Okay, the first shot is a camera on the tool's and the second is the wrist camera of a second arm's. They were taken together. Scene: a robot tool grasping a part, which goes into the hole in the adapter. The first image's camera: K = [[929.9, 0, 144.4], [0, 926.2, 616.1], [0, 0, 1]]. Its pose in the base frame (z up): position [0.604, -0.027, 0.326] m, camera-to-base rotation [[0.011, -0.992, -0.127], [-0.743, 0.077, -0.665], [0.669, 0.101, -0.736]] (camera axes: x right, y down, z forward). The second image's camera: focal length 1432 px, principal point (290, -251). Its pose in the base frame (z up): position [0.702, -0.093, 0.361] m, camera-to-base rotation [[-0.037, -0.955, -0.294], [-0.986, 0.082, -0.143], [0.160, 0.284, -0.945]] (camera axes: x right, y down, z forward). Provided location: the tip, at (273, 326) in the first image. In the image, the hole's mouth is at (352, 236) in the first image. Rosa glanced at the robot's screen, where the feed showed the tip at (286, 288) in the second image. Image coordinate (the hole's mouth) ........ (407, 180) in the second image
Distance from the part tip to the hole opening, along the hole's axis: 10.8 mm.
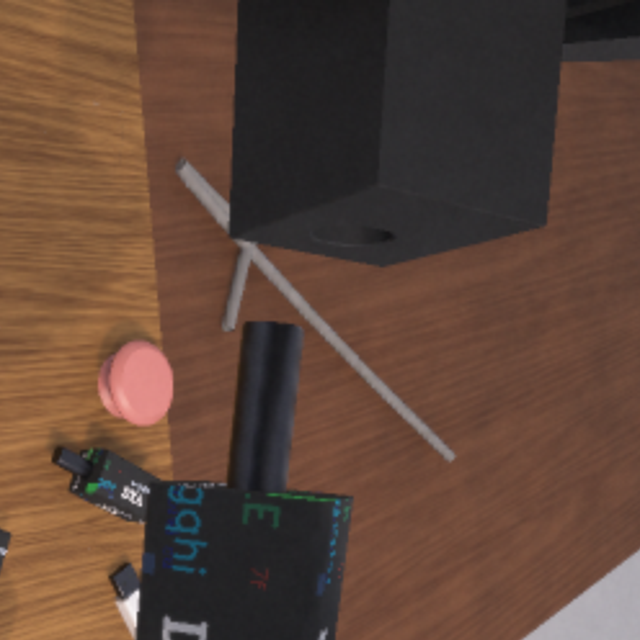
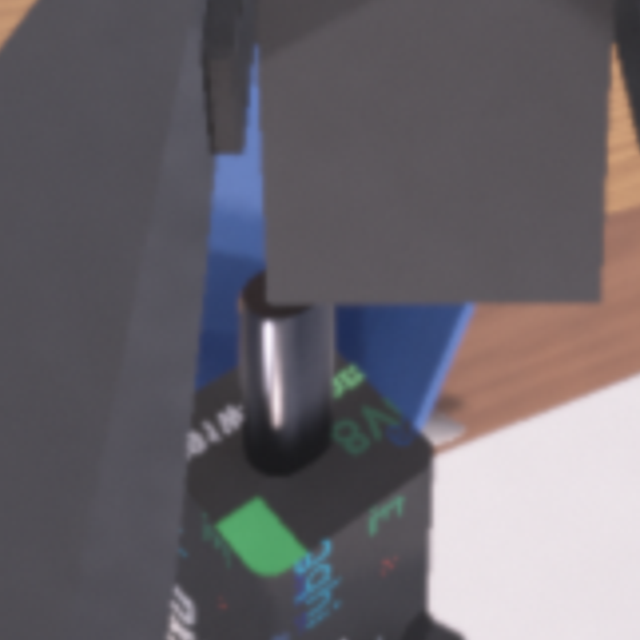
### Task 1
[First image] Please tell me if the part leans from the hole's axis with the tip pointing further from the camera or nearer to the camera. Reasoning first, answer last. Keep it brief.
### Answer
Tip at (273, 326)
30 mm back along its center line: (244, 598)
If it were straight, that would be at (260, 601)
The difference has a component of 1.1 px further from the camera
At about 1.18 px/mm, that's 1.1 / 1.18 = 0.9 mm
Its tail end leans asin(0.9 / 30) = 2° that way, so its tip points nearer to the camera
=> Nearer
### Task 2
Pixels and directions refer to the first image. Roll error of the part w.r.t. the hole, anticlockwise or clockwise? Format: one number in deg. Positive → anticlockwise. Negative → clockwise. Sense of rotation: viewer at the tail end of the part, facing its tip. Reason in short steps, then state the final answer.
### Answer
Across its tip, its midline runs from (246, 325) to (301, 327)
Matched to the hole, that would run from (257, 328) to (291, 324)
So it's rolled about 41° clockwise
=> -41
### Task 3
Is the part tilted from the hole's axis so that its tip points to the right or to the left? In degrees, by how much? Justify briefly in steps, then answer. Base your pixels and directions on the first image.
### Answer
Tip at (273, 326)
30 mm back along its center line: (244, 598)
If it were straight, that would be at (260, 601)
The difference has a component of 17.0 px to the left
At about 8.88 px/mm, that's 17.0 / 8.88 = 1.9 mm
Its tail end leans asin(1.9 / 30) = 4° that way, so its tip points to the right
=> 4 degrees right
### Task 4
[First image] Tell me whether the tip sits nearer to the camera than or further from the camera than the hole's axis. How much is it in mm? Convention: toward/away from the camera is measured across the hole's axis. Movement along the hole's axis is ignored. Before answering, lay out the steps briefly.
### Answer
The first image: tip at (273, 326), hole at (352, 236)
The second image: tip at (286, 288), hole at (407, 180)
Let g be the gap along the axis, d the offset away from the first image's camera, and s the offset to the right in the first image
s ≈ -8.0 mm
In the first image it looks 8.9 mm out along the axis: 0.97 g + 0.24 d + 0.01 s = 8.9
In the second image it looks 8.9 mm out along the axis: 0.81 g - 0.46 d + 0.36 s = 8.9
Solving: g = 10.9 mm, d = -6.5 mm
=> 6.5 mm nearer
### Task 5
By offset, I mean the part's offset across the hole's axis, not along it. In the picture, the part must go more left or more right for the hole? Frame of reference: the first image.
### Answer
More right
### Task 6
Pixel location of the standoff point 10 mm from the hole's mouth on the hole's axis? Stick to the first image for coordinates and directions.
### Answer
(346, 329)
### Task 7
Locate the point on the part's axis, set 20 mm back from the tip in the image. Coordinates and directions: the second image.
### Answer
(288, 461)
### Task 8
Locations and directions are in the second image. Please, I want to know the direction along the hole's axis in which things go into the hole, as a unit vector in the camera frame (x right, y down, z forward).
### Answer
[-0.03, -0.95, -0.32]
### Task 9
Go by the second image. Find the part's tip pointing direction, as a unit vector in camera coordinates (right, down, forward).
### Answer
[-0.01, -0.92, -0.38]
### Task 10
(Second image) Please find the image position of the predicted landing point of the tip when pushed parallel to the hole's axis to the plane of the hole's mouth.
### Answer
(282, 179)
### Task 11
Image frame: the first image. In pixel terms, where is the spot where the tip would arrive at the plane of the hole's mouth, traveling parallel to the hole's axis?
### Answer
(278, 221)
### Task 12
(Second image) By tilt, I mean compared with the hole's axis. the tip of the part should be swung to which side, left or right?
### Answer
left
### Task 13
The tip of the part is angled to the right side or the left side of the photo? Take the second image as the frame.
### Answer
It is angled to the right side.
